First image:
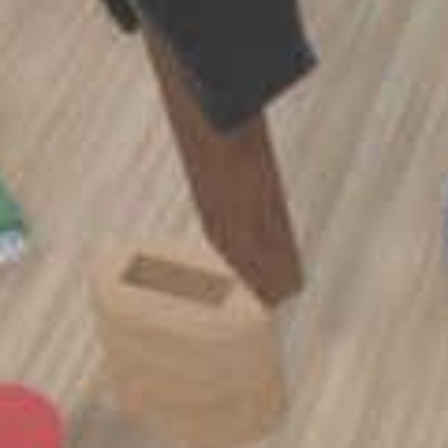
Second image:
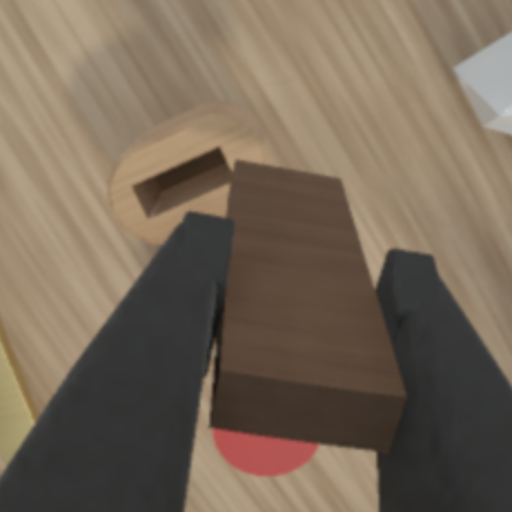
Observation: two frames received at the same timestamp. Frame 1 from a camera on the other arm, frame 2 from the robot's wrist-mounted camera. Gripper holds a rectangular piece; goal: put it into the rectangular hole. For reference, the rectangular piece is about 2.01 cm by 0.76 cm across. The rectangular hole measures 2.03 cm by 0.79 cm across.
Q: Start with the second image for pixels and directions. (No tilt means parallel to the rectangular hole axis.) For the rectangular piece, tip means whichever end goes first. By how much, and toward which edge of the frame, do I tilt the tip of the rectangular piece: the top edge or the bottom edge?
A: 8° toward the bottom edge

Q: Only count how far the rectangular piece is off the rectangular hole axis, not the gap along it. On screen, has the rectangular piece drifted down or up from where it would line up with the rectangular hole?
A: Up

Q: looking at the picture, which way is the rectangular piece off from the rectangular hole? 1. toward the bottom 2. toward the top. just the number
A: 2

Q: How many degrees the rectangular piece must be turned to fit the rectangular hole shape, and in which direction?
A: 35° counterclockwise

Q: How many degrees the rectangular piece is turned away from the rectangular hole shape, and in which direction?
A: 35° clockwise

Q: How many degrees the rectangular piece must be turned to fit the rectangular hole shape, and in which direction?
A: 35° counterclockwise

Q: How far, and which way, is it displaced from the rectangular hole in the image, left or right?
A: 20 mm right

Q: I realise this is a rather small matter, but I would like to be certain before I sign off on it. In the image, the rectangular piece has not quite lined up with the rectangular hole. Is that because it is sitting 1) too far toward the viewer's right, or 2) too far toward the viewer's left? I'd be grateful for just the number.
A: 1

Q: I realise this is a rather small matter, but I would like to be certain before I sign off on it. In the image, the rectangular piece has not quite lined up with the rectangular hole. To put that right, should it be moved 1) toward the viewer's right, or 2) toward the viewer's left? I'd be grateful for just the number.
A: 2
